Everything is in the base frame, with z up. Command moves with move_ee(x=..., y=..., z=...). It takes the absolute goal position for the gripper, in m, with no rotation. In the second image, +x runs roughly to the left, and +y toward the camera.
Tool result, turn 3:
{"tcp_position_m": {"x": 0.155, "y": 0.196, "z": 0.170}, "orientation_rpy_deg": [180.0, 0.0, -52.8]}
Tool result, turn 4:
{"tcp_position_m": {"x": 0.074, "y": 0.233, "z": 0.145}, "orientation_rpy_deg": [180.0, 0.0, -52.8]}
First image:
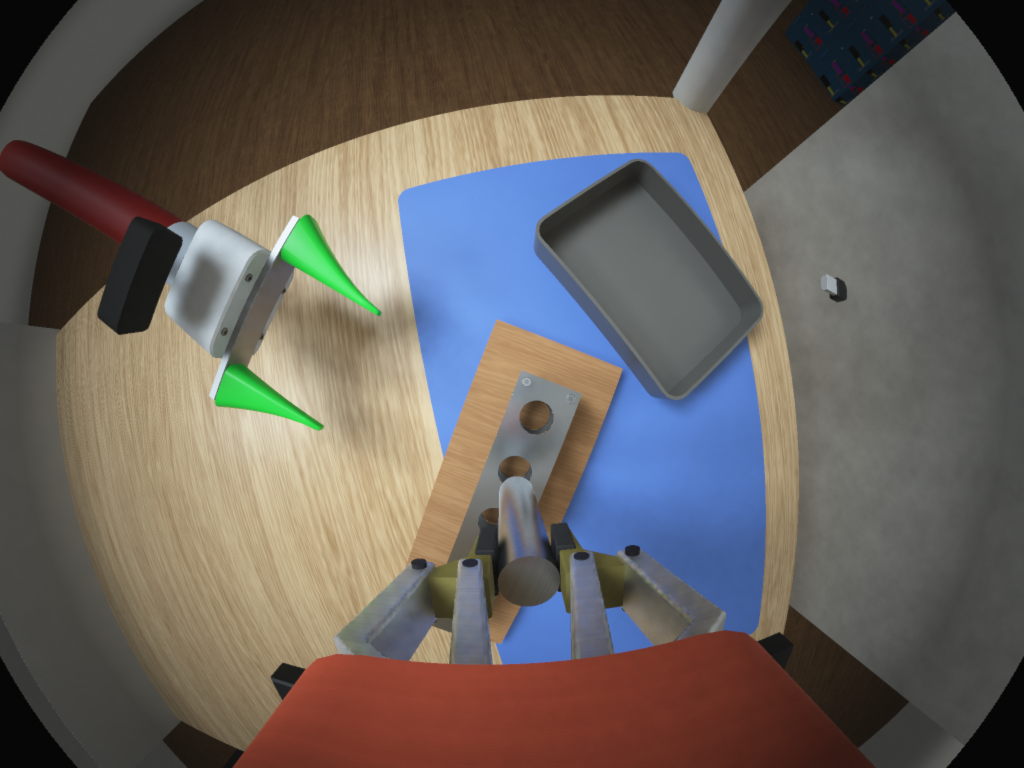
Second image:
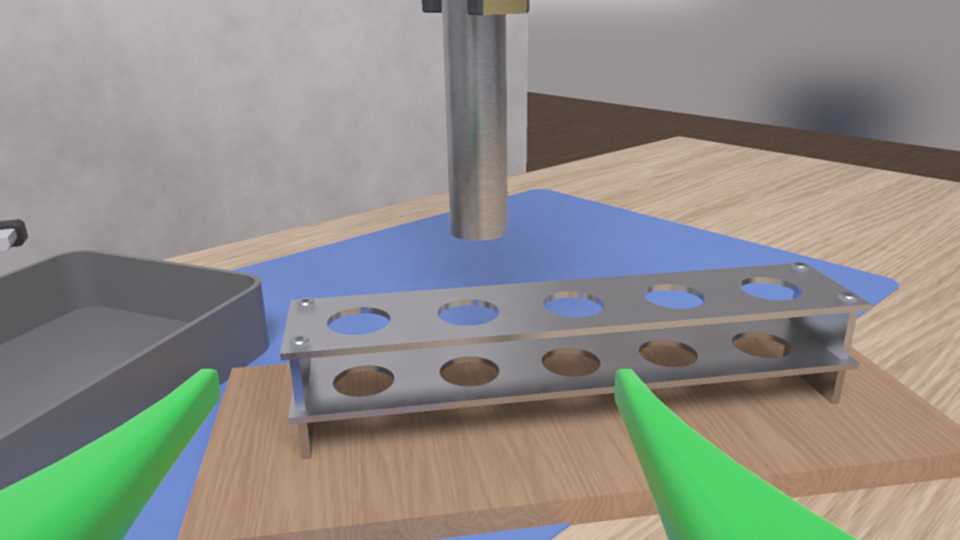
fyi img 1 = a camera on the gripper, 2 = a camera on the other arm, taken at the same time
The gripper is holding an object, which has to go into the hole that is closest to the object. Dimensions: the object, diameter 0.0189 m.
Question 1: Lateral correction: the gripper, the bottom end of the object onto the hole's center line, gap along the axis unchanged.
move_ee(x=0.078, y=0.237, z=0.145)
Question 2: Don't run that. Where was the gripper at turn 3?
{"x": 0.155, "y": 0.196, "z": 0.170}
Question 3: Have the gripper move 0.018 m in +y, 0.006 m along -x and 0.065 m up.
move_ee(x=0.068, y=0.251, z=0.210)
